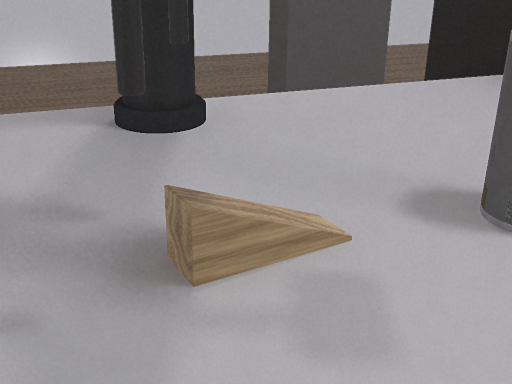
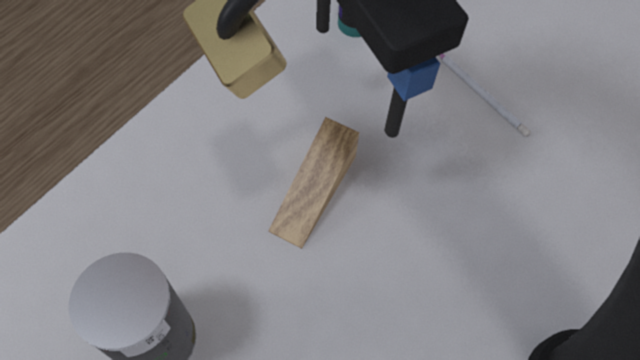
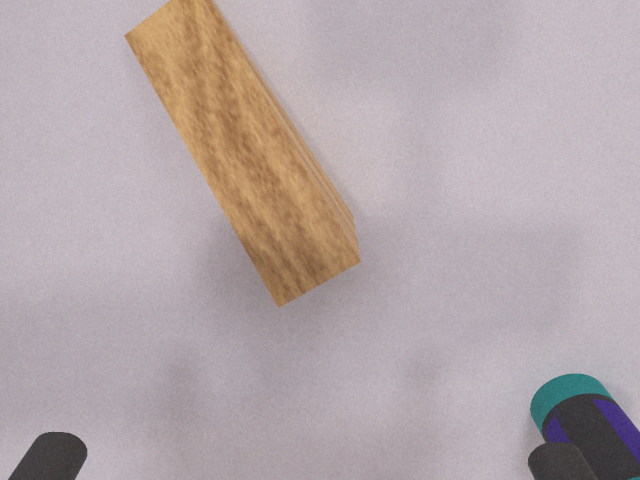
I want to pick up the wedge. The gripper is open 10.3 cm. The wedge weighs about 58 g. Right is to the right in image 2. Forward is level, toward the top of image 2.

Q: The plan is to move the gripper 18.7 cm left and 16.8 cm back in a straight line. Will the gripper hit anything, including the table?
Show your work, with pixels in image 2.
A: Path of the gripper's tip: [355, 77] to [90, 272]
Height above the table: 11.7 cm to 11.7 cm
After 20.5 cm, a finger hits the can at [167, 299].
Answer: Yes.
